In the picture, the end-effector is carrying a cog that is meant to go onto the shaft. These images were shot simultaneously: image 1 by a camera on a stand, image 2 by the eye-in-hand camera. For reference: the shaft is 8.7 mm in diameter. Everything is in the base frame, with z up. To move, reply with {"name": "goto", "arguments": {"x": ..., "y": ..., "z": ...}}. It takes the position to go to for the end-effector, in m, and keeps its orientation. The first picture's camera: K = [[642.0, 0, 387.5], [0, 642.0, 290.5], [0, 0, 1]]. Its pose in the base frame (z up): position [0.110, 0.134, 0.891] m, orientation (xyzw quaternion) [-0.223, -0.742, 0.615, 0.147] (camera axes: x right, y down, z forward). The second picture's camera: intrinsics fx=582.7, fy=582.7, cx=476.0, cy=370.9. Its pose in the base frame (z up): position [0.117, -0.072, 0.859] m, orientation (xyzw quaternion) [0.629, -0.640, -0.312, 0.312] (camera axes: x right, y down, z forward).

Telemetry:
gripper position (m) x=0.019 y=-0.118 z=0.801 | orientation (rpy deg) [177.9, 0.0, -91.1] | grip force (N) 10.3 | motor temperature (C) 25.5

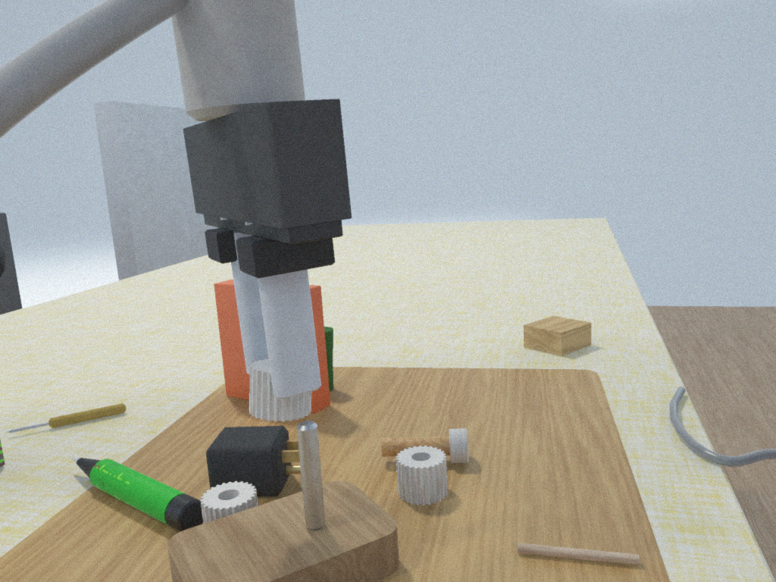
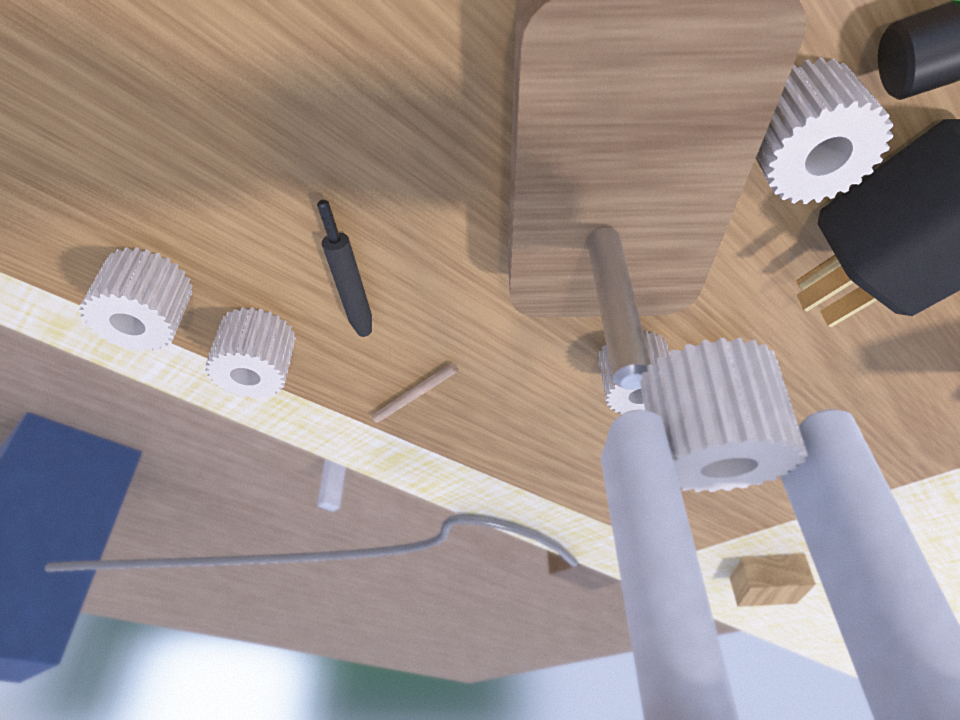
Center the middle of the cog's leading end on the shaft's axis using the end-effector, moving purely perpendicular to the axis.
{"name": "goto", "arguments": {"x": 0.012, "y": -0.105, "z": 0.801}}
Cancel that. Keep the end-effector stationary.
{"name": "goto", "arguments": {"x": 0.019, "y": -0.118, "z": 0.801}}
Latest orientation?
[177.9, 0.0, -91.1]
